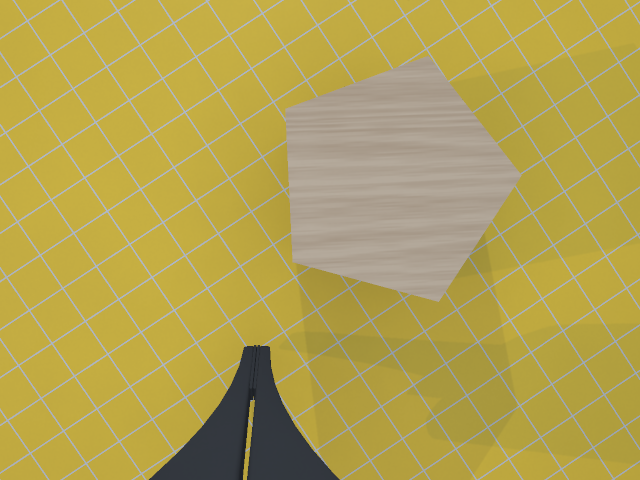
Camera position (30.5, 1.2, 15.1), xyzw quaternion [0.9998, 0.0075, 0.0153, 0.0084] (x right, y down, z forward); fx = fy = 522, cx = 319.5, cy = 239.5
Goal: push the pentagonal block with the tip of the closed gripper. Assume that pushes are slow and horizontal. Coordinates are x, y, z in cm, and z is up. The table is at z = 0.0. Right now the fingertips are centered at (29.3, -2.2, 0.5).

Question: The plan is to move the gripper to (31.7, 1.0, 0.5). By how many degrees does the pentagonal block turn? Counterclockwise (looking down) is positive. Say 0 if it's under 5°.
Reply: 0

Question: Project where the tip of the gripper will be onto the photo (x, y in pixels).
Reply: (344, 237)

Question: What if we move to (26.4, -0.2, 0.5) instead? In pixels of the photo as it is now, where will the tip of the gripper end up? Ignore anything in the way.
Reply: (154, 276)
